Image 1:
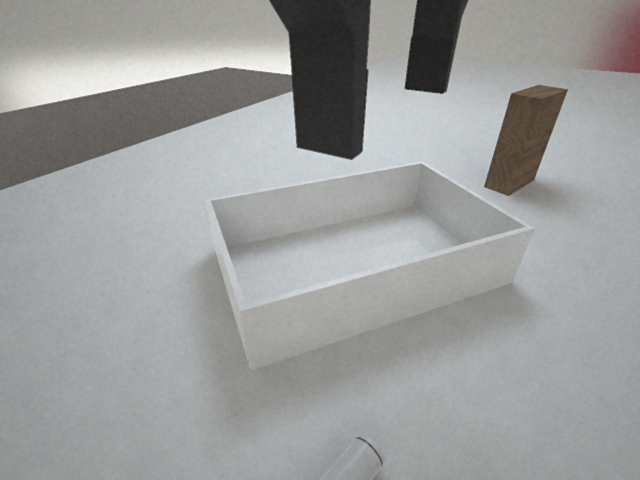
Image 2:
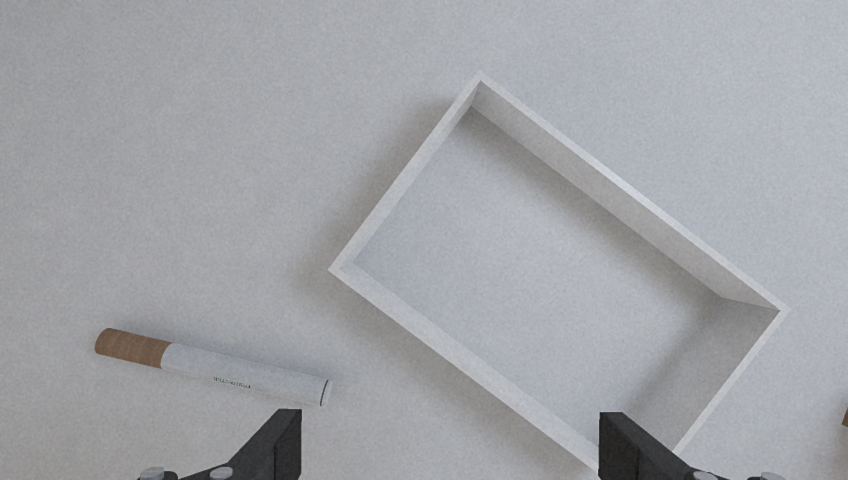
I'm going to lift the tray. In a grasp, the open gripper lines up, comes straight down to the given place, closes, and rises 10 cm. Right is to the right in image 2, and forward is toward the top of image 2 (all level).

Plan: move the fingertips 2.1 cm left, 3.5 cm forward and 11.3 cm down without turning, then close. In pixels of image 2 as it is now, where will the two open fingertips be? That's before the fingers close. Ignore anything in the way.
(318, 285) and (484, 287)

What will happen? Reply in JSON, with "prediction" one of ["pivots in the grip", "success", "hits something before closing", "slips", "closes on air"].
{"prediction": "success"}

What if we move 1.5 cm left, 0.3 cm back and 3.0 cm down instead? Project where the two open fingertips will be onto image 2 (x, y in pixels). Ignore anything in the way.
(282, 412) and (527, 415)

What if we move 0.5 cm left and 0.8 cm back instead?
(286, 465) and (582, 467)

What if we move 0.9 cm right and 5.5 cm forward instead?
(328, 265) and (627, 269)
